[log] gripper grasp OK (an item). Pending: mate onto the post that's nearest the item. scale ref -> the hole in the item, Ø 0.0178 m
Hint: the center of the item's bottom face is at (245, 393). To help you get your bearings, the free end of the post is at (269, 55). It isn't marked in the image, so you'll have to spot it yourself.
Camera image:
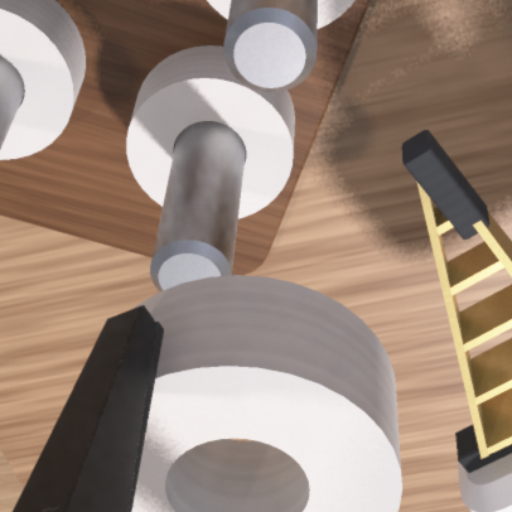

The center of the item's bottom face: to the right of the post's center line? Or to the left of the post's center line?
right
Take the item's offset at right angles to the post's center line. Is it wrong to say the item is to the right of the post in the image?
No
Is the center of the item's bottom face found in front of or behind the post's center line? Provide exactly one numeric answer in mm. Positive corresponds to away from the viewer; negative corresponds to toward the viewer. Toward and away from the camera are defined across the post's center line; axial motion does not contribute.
10
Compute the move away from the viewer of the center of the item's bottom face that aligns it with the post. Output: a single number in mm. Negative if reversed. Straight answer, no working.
-10
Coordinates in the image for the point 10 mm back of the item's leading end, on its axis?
(241, 447)
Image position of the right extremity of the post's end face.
(305, 59)
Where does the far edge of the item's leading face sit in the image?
(236, 496)
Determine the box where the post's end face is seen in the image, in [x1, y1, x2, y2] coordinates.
[234, 22, 305, 88]
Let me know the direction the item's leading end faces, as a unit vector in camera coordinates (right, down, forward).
[0.00, -0.60, 0.80]
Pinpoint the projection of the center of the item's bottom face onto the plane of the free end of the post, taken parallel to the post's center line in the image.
(270, 106)
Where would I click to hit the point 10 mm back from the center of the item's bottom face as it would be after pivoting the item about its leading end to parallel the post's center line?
(241, 447)
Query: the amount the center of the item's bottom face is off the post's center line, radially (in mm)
11
